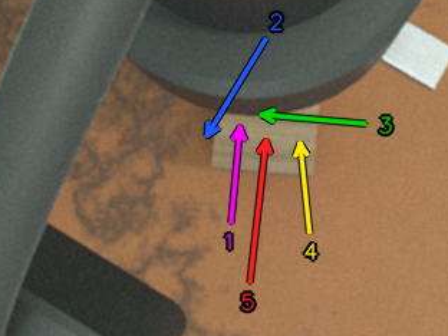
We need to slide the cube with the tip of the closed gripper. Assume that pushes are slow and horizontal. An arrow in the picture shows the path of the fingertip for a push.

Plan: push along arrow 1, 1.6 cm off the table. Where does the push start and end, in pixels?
From [231, 221] to [240, 127]

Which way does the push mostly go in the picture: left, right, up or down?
up

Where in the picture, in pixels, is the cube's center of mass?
[267, 126]

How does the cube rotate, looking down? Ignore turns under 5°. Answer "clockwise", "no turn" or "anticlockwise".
clockwise
